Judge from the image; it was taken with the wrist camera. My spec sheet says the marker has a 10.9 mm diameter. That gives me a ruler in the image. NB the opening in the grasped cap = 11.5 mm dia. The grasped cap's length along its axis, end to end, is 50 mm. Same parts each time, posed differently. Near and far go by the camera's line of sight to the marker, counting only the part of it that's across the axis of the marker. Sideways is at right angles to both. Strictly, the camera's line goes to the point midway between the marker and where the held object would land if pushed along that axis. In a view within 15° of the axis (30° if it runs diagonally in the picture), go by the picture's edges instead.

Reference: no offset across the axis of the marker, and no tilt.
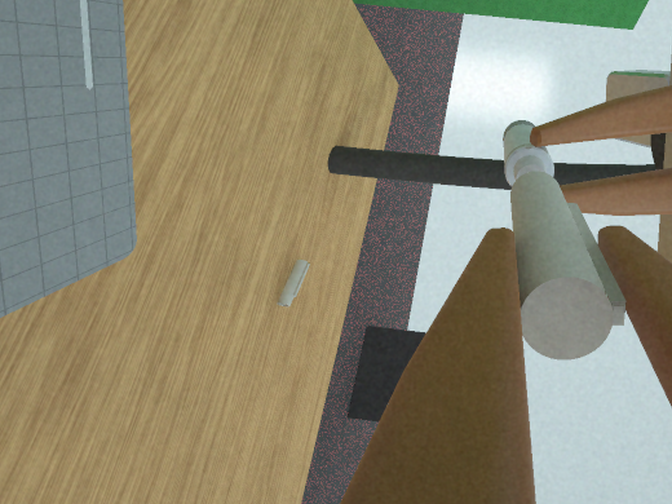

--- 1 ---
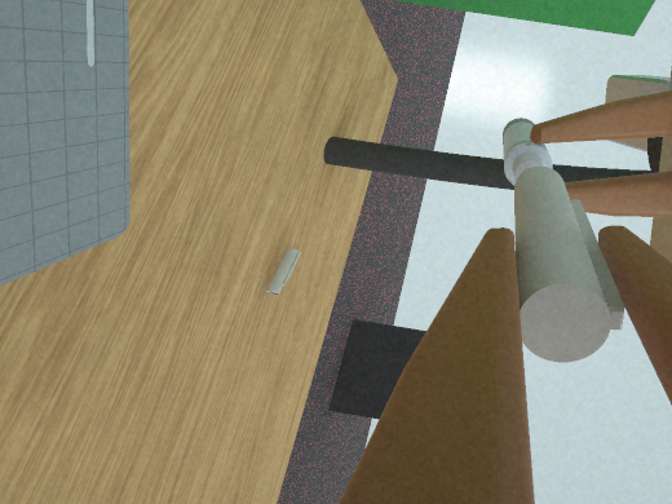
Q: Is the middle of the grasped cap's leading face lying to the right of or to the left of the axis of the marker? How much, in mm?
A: 1.5 mm right
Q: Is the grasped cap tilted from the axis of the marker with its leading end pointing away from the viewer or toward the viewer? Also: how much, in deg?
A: 2° toward
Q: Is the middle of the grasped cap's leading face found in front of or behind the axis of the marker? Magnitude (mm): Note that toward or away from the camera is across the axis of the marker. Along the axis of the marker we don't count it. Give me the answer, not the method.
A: 0.6 mm in front
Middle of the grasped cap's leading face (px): [539, 189]
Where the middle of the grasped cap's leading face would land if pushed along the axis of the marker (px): [536, 178]

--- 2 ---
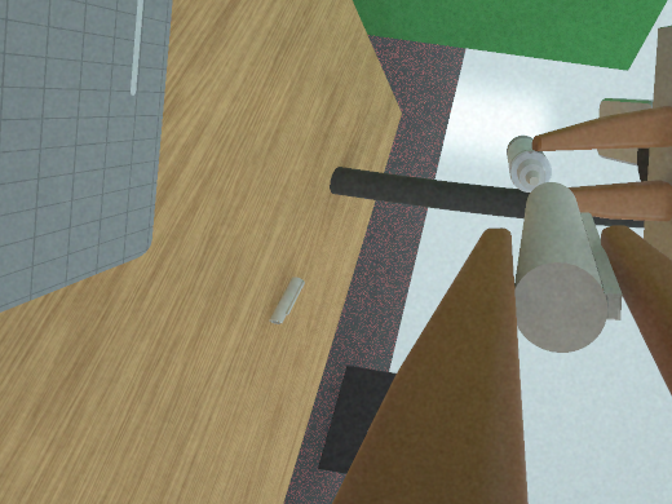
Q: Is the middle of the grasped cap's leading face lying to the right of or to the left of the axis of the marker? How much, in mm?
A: 2.0 mm right
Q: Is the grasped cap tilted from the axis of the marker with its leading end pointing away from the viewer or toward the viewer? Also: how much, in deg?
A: 3° away
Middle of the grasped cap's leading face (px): [551, 206]
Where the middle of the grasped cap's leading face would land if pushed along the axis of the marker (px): [540, 181]

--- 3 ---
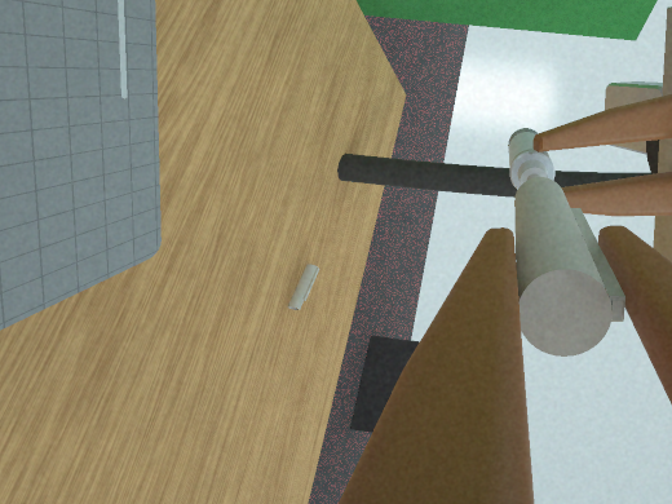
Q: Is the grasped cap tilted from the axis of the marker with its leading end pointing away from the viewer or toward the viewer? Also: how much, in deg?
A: 2° away
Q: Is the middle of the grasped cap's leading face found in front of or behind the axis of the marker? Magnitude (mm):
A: 2.5 mm in front
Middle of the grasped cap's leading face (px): [539, 201]
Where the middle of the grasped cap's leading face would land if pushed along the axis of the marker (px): [534, 179]

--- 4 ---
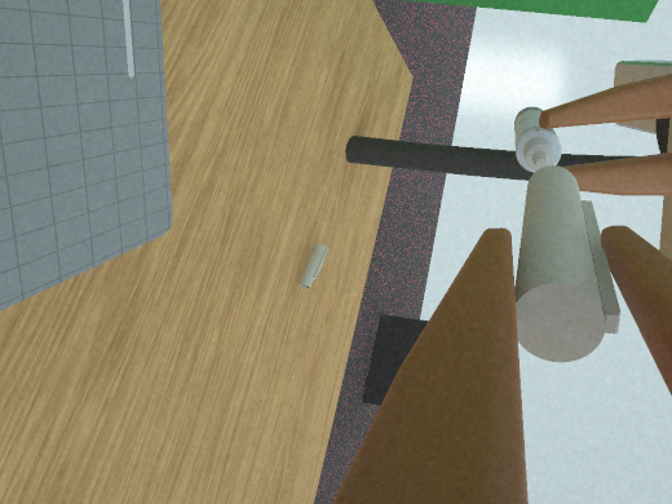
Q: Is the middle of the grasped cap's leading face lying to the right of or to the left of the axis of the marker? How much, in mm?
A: 1.3 mm right
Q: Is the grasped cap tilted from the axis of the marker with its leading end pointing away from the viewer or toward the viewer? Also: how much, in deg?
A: 1° toward
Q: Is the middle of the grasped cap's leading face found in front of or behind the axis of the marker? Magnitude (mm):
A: 2.1 mm behind
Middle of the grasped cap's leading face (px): [552, 189]
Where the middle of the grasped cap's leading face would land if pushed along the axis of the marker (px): [546, 168]

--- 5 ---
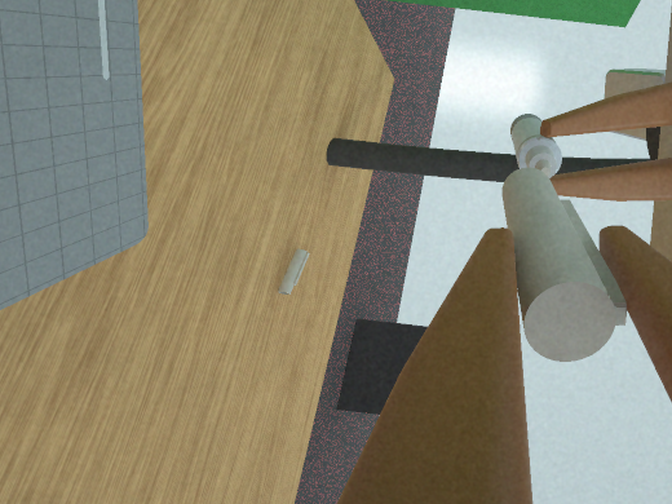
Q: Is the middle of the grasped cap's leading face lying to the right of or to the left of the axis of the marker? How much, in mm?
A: 7.0 mm left
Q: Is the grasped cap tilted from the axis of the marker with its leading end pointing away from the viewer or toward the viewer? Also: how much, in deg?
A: 2° toward
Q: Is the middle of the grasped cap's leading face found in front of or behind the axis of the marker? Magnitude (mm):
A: 4.1 mm in front
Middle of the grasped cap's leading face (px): [527, 191]
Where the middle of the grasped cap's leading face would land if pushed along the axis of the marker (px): [521, 167]

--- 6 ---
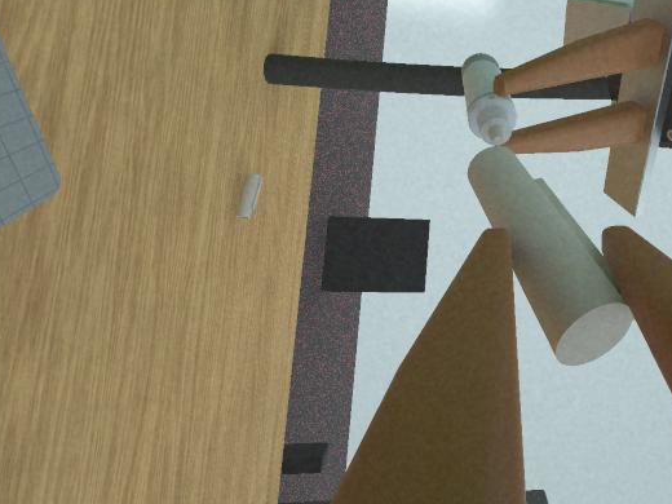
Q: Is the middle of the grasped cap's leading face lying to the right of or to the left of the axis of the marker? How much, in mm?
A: 3.4 mm left
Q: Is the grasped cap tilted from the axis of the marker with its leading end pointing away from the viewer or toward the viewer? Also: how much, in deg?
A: 3° toward
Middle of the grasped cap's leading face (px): [492, 168]
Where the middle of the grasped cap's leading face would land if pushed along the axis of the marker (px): [487, 142]
